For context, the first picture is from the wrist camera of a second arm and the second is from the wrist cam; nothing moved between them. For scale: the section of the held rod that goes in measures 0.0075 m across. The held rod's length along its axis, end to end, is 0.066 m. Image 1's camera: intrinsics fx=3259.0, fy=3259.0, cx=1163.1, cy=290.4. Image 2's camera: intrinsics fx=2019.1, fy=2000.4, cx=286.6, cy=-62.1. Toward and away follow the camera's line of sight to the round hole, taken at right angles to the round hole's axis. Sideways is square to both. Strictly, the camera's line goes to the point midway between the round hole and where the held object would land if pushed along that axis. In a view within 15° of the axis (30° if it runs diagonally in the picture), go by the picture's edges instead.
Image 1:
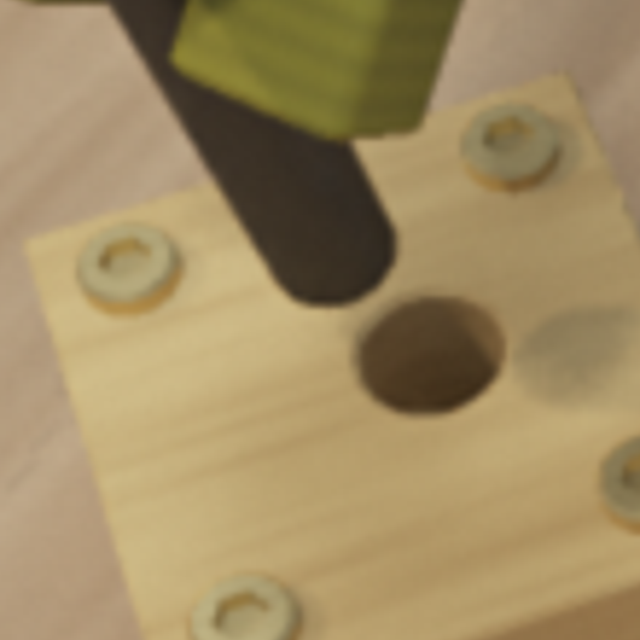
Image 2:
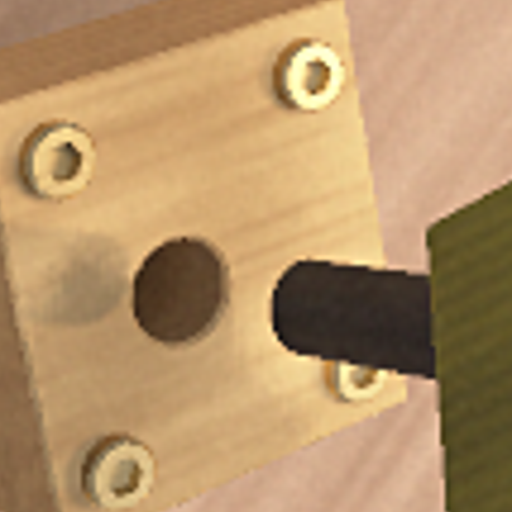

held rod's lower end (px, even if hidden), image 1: (335, 255)
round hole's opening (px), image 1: (431, 351)
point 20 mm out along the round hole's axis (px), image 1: (375, 150)
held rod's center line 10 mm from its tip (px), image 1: (287, 169)
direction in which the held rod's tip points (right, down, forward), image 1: [0.04, 0.46, 0.89]
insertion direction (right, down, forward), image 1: [-0.03, 0.57, 0.82]
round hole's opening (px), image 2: (181, 291)
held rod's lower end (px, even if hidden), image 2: (303, 306)
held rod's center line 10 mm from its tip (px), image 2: (389, 319)
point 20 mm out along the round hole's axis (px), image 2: (320, 351)
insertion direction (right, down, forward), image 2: [-0.56, -0.08, 0.83]
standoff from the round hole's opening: 0.0125 m
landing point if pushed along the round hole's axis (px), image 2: (218, 272)
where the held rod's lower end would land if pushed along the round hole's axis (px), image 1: (372, 376)
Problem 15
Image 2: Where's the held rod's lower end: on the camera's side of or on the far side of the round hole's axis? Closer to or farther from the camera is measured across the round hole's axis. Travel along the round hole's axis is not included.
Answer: far side
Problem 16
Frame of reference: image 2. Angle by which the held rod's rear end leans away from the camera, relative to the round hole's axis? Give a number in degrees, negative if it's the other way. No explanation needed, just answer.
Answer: 2
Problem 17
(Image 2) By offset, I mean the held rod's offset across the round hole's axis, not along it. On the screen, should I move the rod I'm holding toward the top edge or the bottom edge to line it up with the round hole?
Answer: bottom
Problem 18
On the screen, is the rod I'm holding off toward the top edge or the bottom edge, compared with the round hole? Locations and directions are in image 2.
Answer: top
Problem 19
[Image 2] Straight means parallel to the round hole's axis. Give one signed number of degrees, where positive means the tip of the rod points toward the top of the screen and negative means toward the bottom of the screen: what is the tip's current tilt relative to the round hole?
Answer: -8
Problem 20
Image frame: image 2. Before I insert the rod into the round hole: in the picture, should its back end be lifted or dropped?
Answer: Dropped
